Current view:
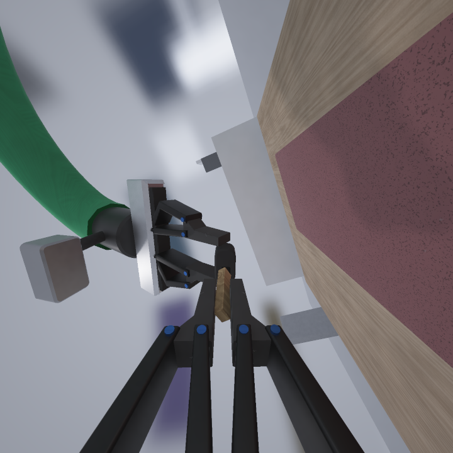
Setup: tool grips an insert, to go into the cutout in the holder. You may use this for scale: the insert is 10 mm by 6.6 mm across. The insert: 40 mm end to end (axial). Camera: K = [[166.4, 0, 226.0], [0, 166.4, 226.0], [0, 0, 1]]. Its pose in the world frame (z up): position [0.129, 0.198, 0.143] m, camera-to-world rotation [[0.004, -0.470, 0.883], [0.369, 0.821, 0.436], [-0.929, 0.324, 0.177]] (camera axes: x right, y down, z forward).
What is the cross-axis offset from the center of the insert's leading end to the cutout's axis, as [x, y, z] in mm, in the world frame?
[-1.0, 4.4, 0.8]
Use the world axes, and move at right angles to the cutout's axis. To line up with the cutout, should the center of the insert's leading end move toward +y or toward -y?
+y
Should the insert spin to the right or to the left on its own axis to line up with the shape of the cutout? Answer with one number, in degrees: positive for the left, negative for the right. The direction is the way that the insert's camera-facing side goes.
-32
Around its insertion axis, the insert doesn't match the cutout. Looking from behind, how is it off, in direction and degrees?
Counter-clockwise by 32°
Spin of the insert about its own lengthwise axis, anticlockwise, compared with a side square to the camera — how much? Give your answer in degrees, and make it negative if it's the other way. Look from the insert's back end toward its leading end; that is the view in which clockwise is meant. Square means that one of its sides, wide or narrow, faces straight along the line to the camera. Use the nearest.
34
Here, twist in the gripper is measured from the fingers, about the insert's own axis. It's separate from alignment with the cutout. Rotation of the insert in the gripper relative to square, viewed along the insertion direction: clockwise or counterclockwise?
Counterclockwise
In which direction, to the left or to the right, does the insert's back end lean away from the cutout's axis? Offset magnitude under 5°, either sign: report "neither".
neither
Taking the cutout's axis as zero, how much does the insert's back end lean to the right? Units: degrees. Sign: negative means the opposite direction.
-3
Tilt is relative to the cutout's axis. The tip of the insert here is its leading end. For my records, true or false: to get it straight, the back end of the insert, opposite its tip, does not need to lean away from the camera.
True
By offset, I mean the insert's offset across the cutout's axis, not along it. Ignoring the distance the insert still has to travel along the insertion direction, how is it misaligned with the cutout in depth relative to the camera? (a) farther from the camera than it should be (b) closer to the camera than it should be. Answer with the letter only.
b
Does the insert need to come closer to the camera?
No.
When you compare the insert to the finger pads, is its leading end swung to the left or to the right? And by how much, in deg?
right, 3°
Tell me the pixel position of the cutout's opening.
[225, 273]
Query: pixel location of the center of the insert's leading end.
[224, 272]
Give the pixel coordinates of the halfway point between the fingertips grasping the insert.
[222, 289]
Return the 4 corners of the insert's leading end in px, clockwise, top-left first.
[218, 270], [225, 266], [231, 275], [224, 278]
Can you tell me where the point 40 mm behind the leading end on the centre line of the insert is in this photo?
[222, 315]
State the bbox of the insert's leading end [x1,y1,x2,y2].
[218, 266, 231, 278]
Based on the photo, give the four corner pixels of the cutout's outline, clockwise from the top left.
[221, 267], [230, 267], [230, 278], [221, 278]
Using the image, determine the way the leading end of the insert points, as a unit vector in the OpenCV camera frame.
[0.03, -0.41, 0.91]
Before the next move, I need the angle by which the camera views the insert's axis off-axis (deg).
40°
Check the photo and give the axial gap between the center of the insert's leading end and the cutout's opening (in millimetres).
7.3 mm
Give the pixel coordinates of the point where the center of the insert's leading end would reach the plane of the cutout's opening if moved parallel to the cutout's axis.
[224, 268]
